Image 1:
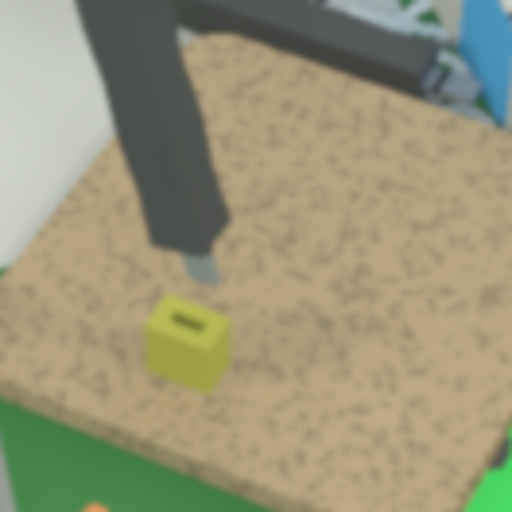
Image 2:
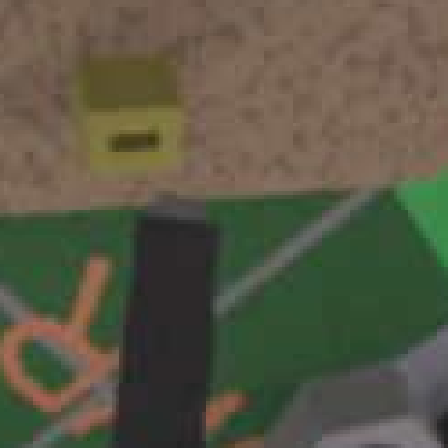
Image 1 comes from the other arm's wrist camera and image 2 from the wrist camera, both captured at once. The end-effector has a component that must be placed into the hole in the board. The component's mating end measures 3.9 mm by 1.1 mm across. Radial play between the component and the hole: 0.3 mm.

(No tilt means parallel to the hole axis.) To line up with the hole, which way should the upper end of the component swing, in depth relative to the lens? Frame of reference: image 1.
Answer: Toward the lens
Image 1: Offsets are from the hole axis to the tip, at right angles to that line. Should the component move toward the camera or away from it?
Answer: away
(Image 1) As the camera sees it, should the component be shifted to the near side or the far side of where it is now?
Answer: the far side
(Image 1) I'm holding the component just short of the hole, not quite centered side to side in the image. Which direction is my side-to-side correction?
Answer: Leftward.
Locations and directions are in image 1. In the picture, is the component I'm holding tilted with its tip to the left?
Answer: No
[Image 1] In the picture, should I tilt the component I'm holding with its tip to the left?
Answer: Yes
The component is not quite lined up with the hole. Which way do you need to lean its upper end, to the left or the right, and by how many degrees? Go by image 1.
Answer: To the right, 12°
